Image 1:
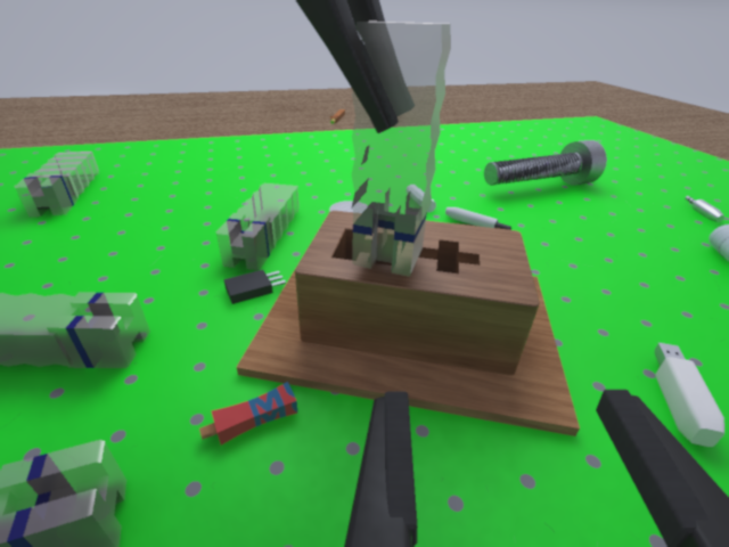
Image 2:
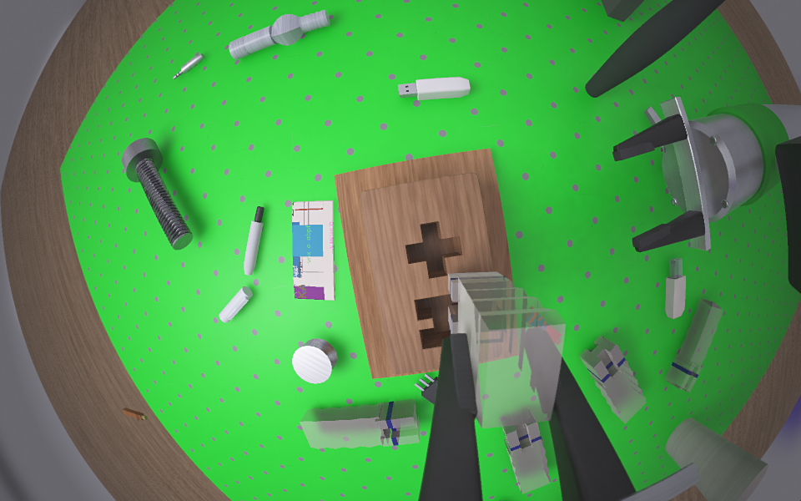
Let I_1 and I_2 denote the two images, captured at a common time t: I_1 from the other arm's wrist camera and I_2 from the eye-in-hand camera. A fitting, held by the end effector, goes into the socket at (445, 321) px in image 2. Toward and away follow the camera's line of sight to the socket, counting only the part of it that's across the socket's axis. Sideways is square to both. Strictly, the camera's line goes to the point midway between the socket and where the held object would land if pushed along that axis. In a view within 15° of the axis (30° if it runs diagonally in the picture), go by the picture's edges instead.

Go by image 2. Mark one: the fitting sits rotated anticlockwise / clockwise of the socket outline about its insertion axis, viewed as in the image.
clockwise
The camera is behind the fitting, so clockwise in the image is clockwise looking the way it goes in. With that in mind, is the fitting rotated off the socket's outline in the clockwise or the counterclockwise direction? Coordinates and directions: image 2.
It's rotated off in the clockwise direction.
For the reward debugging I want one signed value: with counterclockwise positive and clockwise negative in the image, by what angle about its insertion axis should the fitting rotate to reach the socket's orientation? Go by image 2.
8°
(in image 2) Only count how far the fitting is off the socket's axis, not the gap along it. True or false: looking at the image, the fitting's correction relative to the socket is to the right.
False
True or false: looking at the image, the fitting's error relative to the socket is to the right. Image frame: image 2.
True
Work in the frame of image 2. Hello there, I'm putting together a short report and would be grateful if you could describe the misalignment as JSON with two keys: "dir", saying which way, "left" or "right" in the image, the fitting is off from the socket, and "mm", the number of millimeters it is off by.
{"dir": "right", "mm": 18}
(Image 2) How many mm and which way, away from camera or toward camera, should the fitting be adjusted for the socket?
6 mm away from the camera.
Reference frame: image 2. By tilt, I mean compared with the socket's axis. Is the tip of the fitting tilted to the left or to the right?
The tip is tilted to the right.
